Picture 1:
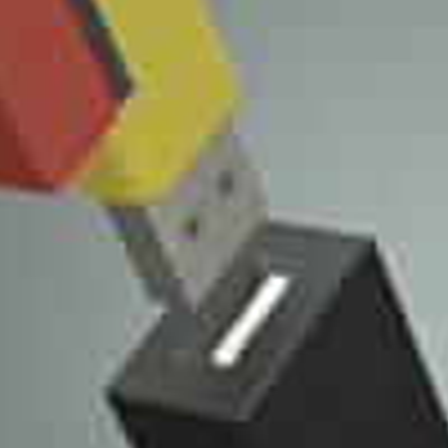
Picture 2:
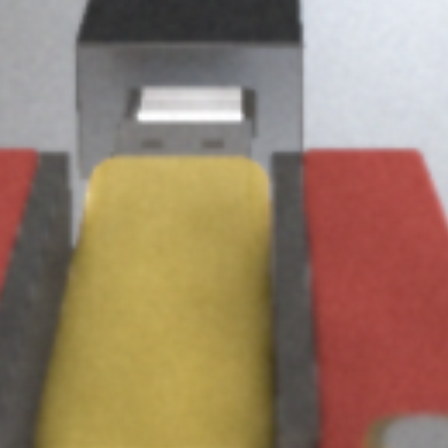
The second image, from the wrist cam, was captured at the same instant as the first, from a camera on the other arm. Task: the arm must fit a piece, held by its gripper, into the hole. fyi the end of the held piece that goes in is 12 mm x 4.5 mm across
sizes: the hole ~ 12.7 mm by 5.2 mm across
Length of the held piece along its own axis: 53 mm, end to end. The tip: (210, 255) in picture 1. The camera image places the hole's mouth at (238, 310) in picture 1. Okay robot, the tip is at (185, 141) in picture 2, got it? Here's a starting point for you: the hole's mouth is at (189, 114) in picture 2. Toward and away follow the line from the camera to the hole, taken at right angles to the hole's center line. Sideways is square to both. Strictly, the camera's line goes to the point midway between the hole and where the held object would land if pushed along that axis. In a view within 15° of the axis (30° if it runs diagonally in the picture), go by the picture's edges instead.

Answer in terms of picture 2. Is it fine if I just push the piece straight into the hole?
Yes. It's lined up and straight, so slide it straight in.
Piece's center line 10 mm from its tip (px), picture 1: (167, 160)
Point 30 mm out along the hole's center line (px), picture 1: (105, 18)
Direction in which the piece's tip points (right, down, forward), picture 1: [0.24, 0.66, 0.71]
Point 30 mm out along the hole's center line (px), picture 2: (175, 270)
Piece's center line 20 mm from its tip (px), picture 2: (175, 246)
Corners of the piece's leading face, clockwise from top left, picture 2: (118, 117), (251, 117), (251, 163), (119, 163)
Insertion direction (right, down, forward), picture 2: [0.00, -0.26, 0.97]
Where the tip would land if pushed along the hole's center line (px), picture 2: (188, 113)
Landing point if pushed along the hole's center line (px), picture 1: (236, 311)
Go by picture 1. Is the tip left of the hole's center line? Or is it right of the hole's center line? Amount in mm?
Left, 0.2 mm
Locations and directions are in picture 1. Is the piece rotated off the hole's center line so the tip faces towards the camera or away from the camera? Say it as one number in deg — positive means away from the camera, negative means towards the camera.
0
